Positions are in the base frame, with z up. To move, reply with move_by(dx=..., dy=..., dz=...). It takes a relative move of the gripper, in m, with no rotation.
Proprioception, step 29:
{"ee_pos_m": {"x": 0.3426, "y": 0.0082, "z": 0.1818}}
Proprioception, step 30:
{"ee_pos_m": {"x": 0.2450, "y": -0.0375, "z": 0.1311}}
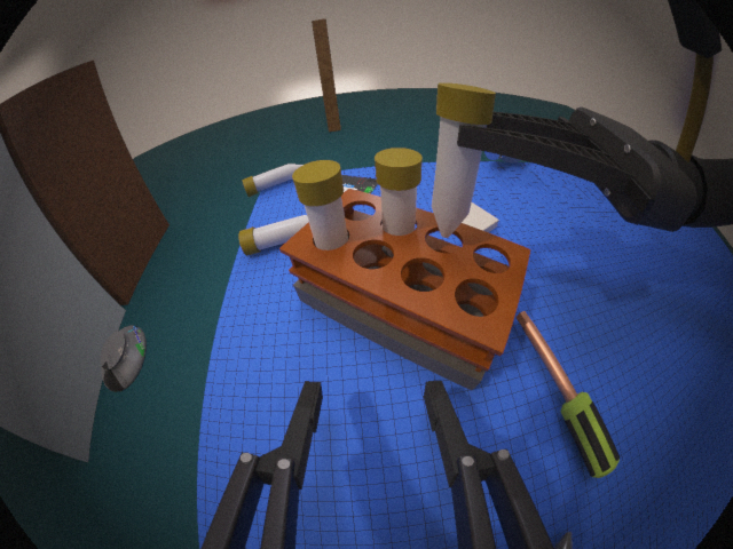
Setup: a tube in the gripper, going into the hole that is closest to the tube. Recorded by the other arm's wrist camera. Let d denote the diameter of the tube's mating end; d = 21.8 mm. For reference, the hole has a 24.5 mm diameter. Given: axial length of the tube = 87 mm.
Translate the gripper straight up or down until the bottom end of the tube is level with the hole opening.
move_by(dx=0.0000, dy=0.0000, dz=-0.0049)

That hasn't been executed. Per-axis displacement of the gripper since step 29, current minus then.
{"x": -0.0976, "y": -0.0457, "z": -0.0507}
